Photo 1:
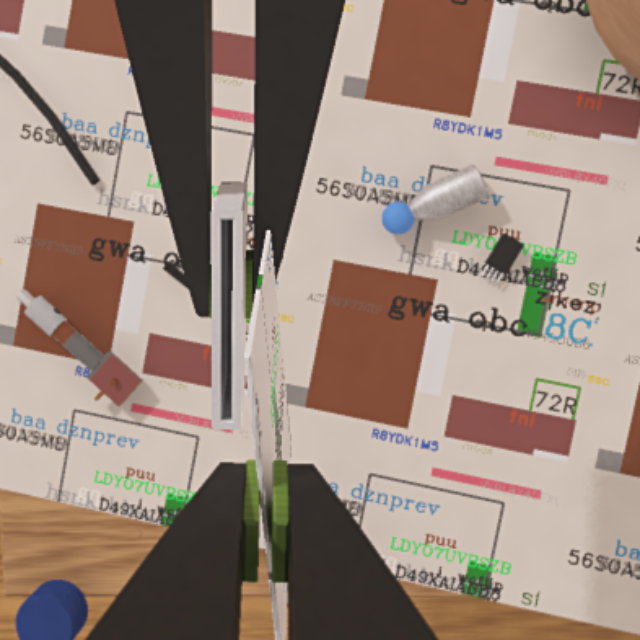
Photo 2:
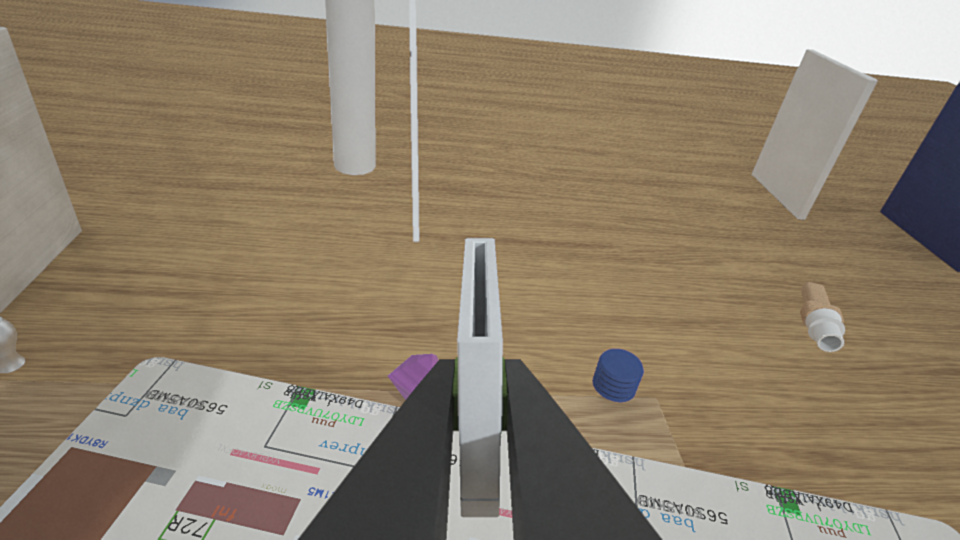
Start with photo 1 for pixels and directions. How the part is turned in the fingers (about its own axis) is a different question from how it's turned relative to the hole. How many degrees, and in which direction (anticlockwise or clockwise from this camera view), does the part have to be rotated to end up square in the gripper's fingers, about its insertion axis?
6°, clockwise

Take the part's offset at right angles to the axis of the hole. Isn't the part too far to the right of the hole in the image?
Yes

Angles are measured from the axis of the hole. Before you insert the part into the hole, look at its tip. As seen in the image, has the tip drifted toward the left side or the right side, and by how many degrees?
The right side, 2 degrees

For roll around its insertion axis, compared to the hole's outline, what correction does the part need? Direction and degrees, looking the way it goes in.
Clockwise 6°

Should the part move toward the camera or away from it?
away
